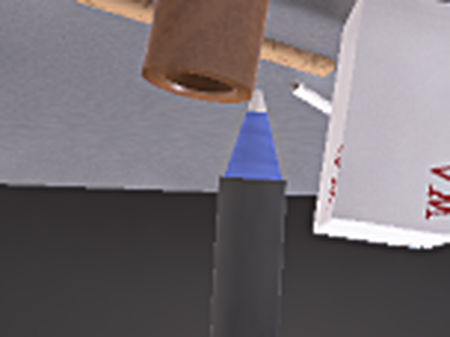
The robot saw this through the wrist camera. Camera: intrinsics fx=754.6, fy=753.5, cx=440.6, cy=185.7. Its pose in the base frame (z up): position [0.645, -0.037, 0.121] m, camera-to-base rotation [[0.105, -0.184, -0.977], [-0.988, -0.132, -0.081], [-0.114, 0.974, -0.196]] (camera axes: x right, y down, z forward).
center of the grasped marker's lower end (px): (258, 90)
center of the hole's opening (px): (198, 85)
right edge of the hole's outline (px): (232, 92)
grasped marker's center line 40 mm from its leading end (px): (248, 269)
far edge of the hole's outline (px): (197, 94)
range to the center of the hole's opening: 18.0 cm
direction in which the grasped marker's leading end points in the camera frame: [0.06, -1.00, -0.01]
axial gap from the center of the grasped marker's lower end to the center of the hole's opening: 0 mm
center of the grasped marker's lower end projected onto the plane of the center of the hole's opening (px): (258, 89)

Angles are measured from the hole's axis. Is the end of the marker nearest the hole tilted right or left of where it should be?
left

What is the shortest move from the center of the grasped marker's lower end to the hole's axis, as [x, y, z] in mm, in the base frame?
[-3.9, 13.9, 0.0]

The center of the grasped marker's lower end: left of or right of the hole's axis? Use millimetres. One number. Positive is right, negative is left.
13

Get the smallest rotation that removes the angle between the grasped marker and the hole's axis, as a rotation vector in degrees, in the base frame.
[-4, 12, 0]

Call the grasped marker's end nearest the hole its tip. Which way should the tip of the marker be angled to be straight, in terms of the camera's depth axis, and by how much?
Away from the camera, 10°

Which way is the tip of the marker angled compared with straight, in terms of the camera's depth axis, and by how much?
Toward the camera, 10°

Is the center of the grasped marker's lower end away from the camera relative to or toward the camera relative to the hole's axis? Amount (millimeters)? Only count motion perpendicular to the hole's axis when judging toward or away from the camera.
Hard to tell from this view: probably between 15 mm toward and 4 mm toward. A closer look or another angle would help.
